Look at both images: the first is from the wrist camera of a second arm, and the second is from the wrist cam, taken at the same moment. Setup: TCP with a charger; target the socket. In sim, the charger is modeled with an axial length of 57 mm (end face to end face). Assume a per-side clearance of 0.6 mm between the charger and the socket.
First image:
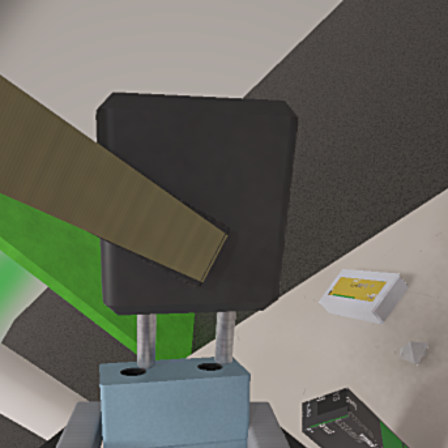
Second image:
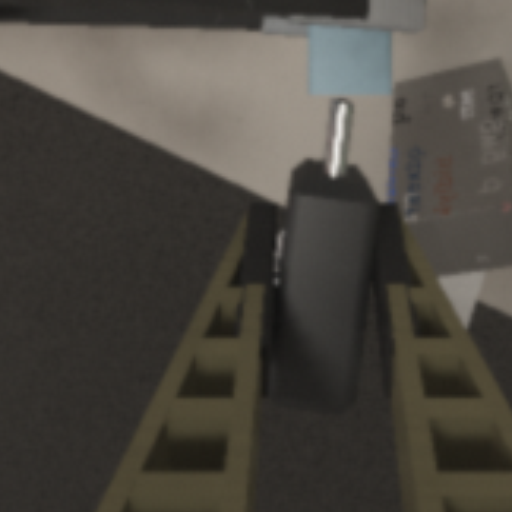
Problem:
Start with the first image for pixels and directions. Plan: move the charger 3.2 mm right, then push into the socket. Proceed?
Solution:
No. That move goes the wrong way. Tilt the charger's back end 2° left and 7° away from the camera, pivoting on its leading end. Move the charger 3.2 mm left. Then guide it straight in.

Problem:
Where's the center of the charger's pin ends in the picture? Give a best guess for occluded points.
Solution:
(185, 364)

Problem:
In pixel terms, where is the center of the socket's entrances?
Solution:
(172, 369)

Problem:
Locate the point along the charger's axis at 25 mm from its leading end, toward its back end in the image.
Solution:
(188, 262)

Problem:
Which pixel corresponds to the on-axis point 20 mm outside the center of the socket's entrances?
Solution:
(171, 287)

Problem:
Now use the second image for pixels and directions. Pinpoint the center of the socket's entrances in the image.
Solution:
(346, 93)

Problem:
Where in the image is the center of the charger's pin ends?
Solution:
(342, 99)

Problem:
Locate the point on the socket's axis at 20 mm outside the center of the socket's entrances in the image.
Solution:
(347, 190)

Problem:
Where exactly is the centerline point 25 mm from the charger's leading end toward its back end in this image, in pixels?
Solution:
(327, 217)

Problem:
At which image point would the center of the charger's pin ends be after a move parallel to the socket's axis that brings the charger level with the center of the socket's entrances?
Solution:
(341, 93)

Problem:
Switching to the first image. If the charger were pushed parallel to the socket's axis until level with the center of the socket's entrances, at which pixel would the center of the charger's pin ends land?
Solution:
(185, 369)

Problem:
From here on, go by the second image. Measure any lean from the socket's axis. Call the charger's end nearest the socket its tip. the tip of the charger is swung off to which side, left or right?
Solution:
right
